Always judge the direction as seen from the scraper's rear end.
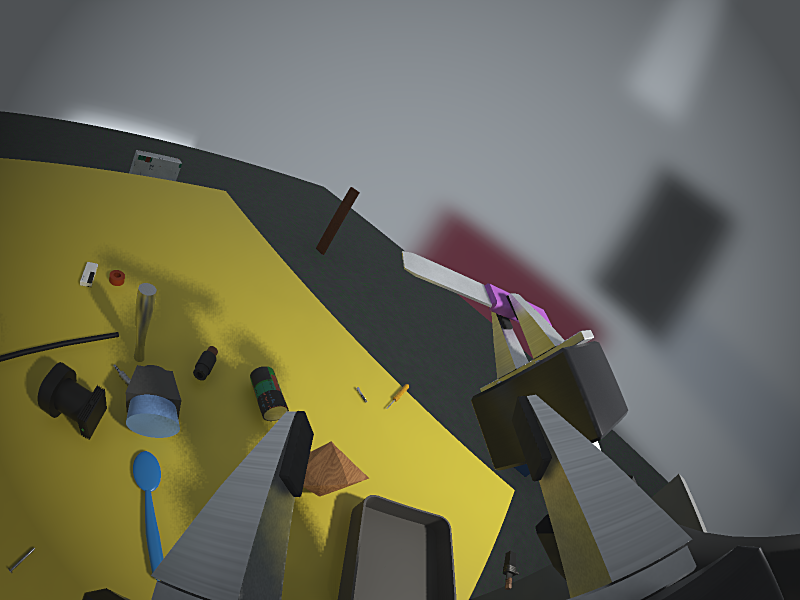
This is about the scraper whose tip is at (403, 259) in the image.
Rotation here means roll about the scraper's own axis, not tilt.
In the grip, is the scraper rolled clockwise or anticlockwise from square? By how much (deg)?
clockwise, 10°
